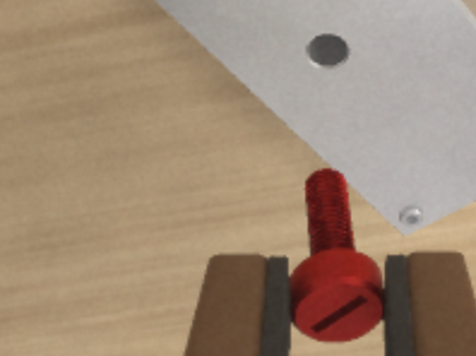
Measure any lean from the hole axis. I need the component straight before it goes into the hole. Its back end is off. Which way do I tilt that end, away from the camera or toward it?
Away from the camera.
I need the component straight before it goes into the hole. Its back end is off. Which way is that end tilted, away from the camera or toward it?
Toward the camera.
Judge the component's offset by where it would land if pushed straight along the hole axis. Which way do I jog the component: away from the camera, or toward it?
toward
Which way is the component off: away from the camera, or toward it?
away
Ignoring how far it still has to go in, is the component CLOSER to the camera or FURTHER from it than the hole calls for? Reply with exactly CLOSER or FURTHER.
FURTHER
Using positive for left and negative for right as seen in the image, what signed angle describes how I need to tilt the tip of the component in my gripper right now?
-4°
